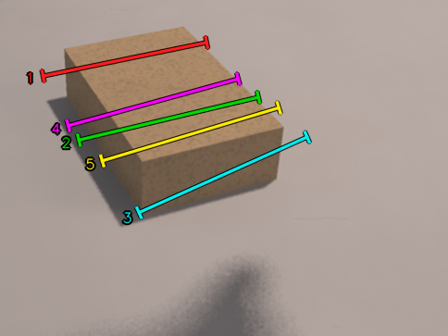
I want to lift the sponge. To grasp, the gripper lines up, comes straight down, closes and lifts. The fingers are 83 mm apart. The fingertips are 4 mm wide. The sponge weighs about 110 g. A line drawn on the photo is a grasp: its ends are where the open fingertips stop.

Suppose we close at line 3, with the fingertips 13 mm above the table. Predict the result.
It slips out as the fingers close.
